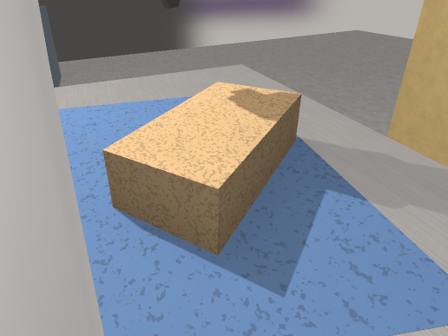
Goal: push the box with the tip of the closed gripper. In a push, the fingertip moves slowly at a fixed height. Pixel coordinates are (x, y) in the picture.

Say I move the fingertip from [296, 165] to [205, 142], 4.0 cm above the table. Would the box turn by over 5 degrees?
Yes
